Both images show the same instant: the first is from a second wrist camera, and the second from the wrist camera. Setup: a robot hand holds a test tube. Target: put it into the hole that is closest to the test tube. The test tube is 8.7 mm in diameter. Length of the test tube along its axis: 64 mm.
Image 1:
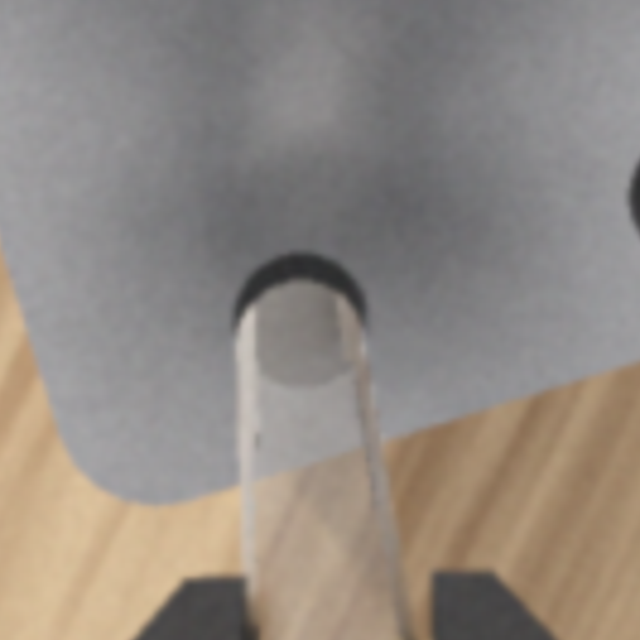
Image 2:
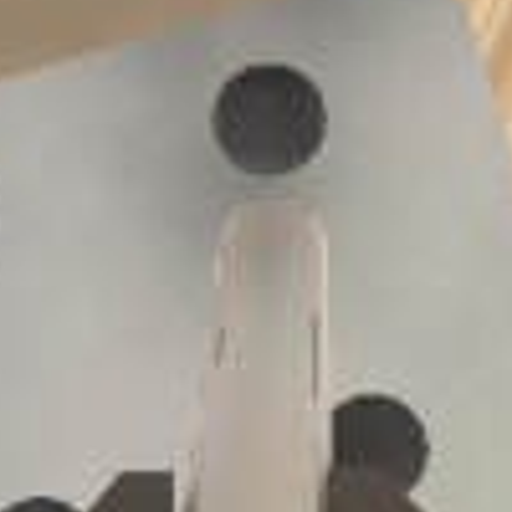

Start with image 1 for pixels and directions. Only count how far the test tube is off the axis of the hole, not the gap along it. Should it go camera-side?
No.
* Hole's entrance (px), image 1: [301, 320]
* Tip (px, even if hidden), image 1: [299, 339]
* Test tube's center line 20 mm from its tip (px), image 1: [312, 465]
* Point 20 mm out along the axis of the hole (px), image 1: [299, 429]
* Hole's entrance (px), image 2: [269, 119]
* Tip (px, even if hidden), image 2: [273, 242]
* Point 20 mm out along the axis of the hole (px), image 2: [274, 193]
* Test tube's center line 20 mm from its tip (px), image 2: [267, 343]
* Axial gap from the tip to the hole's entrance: 17.2 mm
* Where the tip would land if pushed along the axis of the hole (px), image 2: [269, 174]
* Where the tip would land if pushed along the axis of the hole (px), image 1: [301, 255]
